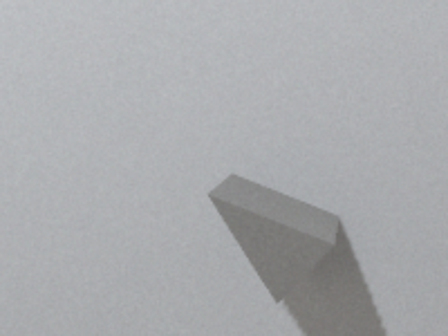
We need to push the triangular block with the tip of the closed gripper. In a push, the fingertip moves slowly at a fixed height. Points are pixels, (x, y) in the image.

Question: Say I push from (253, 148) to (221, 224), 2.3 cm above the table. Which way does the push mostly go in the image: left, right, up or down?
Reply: down

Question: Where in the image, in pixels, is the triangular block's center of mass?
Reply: (280, 233)

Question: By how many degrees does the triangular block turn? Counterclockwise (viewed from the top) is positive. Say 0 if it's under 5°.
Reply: 50
